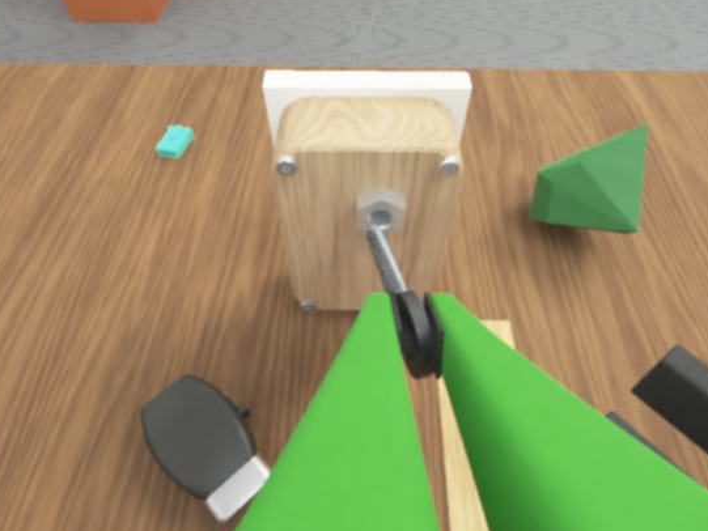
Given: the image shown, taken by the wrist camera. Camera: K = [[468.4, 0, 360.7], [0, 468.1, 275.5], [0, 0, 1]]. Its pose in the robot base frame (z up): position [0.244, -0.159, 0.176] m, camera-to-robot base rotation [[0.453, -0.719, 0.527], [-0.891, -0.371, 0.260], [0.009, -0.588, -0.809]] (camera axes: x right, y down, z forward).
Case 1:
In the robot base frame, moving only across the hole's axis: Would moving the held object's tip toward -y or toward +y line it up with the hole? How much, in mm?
1.6 mm -y

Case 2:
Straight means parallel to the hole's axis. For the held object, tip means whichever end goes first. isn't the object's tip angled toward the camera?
no

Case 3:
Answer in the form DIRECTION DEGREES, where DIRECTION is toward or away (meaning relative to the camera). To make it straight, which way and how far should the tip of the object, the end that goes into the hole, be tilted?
toward 2

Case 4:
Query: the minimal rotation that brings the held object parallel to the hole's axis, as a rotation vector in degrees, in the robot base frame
[1, -2, -14]

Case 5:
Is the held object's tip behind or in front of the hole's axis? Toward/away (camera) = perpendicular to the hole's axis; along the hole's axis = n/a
Behind

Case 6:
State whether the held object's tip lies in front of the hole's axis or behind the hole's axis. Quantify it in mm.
4.3 mm behind

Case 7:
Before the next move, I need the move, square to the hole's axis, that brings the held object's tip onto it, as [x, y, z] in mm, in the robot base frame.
[0.8, -1.6, 4.5]
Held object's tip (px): (374, 232)
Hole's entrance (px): (380, 219)
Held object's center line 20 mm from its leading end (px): (393, 283)
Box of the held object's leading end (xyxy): [365, 225, 383, 239]
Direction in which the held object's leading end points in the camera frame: [-0.24, -0.76, 0.60]
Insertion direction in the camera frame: [0.00, -0.81, 0.59]
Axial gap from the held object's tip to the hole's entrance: 1.1 mm
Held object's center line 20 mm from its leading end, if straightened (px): (375, 286)
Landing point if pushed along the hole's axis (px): (374, 229)
